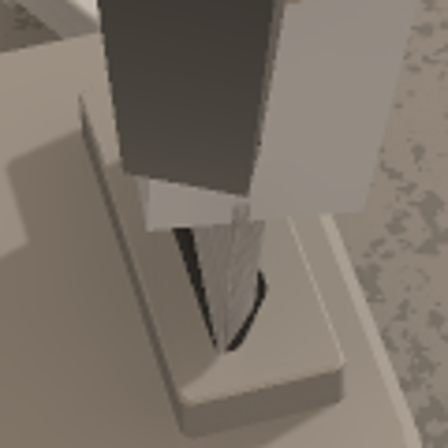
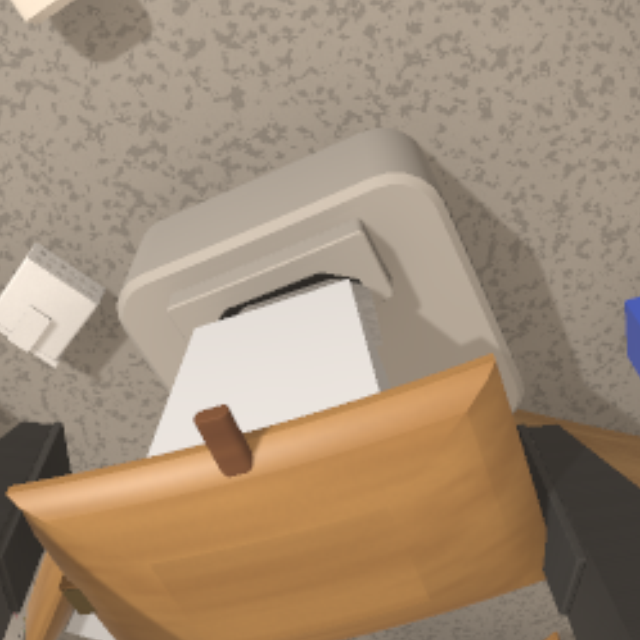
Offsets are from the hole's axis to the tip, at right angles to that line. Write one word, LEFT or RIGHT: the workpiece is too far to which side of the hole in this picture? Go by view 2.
RIGHT

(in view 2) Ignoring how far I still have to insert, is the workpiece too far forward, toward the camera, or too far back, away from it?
It's too far forward.

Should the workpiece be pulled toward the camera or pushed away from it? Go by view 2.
pushed

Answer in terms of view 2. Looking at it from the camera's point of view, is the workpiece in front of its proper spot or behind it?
front

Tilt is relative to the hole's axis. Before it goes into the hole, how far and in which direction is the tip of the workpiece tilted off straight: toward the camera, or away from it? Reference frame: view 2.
6.1° away from the camera

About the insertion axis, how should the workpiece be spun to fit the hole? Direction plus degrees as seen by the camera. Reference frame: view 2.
CCW 5.5°

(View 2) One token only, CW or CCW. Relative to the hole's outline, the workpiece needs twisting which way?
CCW

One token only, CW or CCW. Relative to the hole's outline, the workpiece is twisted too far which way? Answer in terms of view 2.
CW
